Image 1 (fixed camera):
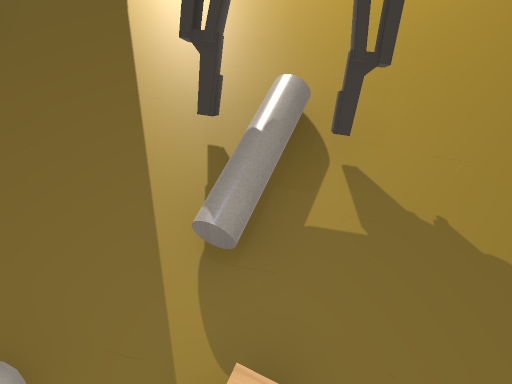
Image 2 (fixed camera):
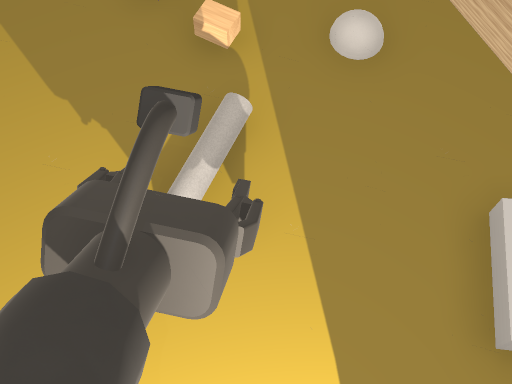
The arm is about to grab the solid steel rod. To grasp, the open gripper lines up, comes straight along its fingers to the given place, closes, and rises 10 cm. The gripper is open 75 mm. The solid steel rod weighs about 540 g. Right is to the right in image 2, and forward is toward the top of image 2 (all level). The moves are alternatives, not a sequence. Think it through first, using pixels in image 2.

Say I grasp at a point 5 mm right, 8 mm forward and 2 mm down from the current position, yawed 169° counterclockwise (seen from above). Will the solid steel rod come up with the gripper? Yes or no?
Open fingertips: [157, 156] and [240, 189]
Their height above the table: 14 mm
Way in: clear.
The fingers overlap it by 27 mm from their tips.
Width at the pads: 26 mm
Once gripped, the pads press on it head-on.
Weight: about 540 g
Center of mass: [206, 158]
The pads can hold that.
Answer: Yes

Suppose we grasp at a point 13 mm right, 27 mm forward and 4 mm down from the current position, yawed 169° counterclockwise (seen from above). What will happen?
Open fingertips: [169, 137] and [250, 169]
Their height above the table: 12 mm
Way in: clear.
The fingers overlap it by 30 mm from their tips.
Width at the pads: 26 mm
Once gripped, the pads press on it head-on.
Weight: about 540 g
Center of mass: [206, 158]
The pads can hold that.
Answer: It's held firmly, and lifts cleanly.
